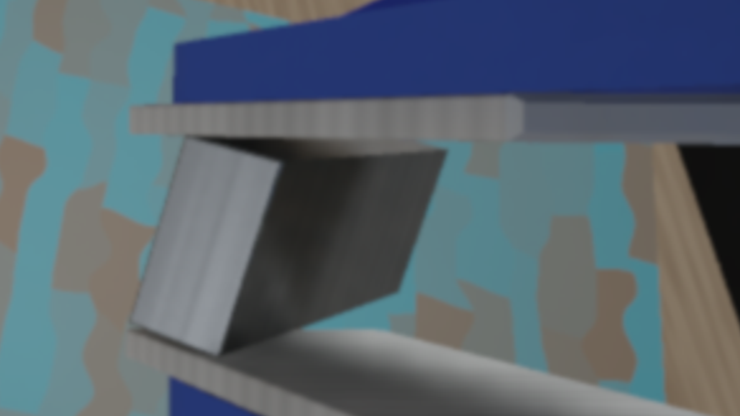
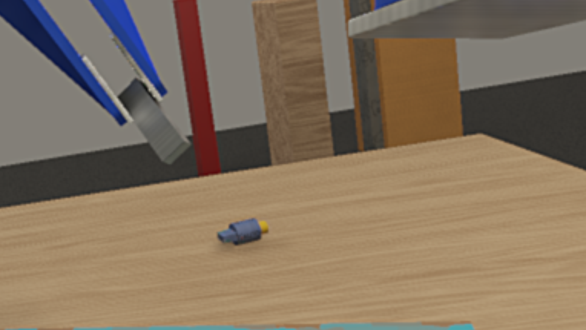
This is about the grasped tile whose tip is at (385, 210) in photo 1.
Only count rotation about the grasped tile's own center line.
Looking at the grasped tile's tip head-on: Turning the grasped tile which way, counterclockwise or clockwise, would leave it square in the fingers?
Clockwise

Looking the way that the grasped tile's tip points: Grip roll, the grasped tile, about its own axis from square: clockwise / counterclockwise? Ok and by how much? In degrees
Clockwise, 15°

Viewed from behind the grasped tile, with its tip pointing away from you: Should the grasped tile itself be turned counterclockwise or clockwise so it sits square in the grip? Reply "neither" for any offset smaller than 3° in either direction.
Counterclockwise

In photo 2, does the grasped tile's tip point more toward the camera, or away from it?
Toward
